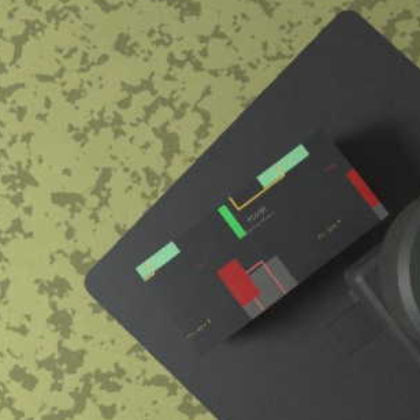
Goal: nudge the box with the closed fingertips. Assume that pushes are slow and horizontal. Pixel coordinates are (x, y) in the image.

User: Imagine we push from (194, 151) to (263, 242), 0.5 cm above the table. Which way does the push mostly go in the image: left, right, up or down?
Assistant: down

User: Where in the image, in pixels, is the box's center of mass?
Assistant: (263, 243)

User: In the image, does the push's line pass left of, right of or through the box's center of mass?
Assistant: Through it

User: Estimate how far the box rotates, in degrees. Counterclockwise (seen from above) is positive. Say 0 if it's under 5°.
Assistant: 0
